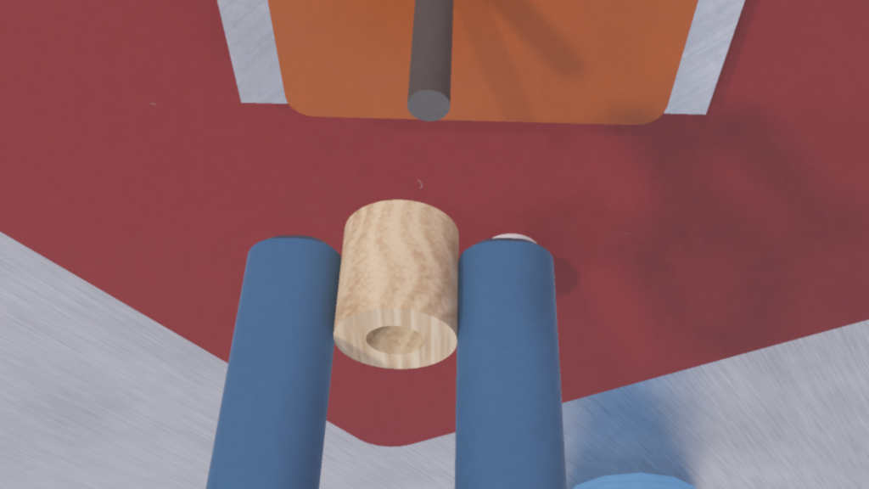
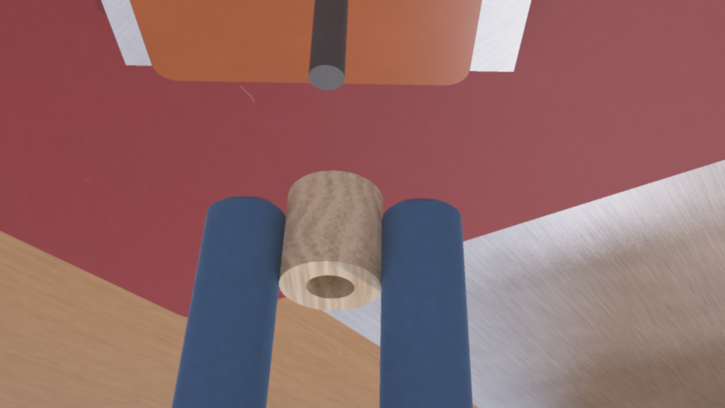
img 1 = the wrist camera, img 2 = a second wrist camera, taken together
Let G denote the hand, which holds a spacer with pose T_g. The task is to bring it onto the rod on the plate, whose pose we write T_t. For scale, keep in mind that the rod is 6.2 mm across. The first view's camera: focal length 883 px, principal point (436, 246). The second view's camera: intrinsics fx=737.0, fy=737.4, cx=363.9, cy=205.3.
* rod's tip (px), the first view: (428, 105)
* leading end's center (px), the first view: (401, 233)
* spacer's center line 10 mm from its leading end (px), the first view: (397, 300)
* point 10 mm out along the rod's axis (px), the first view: (425, 157)
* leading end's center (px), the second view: (335, 198)
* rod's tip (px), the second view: (326, 77)
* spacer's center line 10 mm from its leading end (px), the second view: (332, 254)
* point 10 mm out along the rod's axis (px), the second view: (323, 123)
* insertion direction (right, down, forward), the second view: [0.02, -0.84, 0.54]
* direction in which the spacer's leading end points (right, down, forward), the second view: [0.03, -0.82, 0.57]
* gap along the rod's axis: 24 mm
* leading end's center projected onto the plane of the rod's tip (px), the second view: (341, 81)
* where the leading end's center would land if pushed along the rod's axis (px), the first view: (411, 101)
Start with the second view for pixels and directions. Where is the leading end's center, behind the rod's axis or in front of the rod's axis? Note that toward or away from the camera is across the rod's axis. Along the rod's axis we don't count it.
behind
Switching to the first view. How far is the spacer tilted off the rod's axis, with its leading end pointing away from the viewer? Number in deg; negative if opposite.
-2.0
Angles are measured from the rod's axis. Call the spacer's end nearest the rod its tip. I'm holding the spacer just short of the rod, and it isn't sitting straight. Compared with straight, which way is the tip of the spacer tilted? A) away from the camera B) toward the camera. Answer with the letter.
B
